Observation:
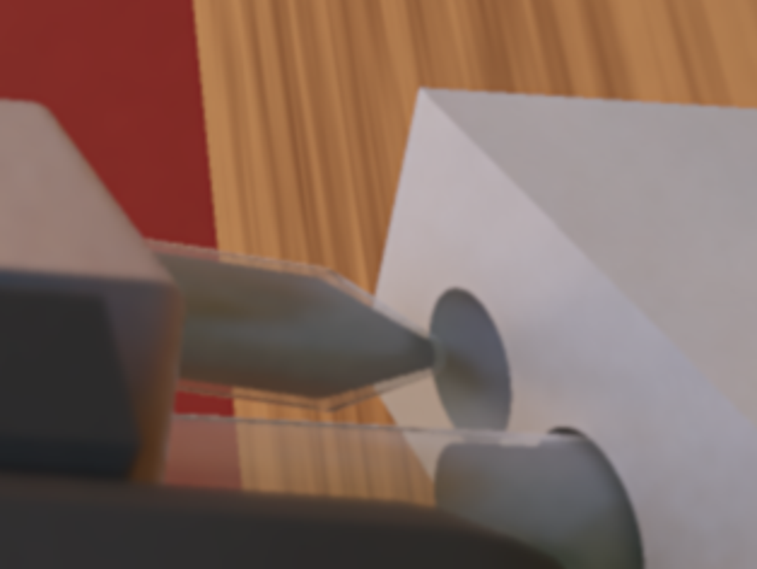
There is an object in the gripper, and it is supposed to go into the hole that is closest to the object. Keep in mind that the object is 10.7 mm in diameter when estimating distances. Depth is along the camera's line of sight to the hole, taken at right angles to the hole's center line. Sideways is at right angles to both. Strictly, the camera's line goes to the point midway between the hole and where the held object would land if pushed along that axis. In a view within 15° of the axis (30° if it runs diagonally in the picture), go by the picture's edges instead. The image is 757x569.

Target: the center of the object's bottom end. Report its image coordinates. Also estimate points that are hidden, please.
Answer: (435, 354)
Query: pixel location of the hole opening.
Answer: (467, 366)
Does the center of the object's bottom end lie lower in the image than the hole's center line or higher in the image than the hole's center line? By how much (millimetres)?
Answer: higher, 0.7 mm
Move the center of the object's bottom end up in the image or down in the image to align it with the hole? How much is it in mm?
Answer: down, 0.7 mm
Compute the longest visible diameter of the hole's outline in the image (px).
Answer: 164 px
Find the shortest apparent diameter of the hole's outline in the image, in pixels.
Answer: 76 px
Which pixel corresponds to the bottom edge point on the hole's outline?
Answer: (481, 448)
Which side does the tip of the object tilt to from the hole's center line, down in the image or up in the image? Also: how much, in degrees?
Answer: down, 5°
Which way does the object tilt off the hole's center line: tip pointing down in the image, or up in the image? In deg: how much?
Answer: down, 5°
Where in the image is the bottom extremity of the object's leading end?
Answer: (437, 373)
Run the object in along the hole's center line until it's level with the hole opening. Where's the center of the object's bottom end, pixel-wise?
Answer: (466, 356)
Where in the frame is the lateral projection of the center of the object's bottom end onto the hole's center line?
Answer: (436, 364)
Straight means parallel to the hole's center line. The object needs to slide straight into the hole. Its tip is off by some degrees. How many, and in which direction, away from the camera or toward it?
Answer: 5 degrees, away from the camera.
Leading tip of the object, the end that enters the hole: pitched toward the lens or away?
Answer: Away
